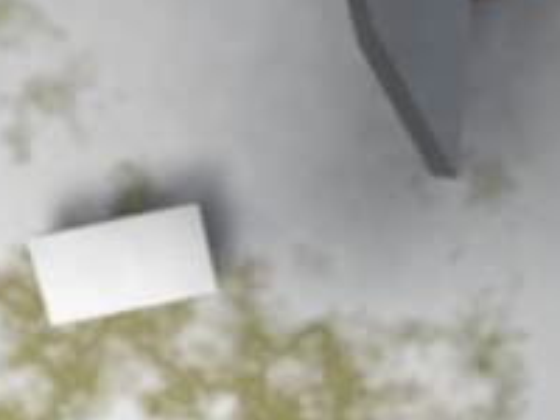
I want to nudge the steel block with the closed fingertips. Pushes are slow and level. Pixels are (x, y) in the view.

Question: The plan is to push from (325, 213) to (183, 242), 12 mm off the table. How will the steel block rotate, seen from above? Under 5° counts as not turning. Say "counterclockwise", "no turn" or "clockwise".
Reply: no turn
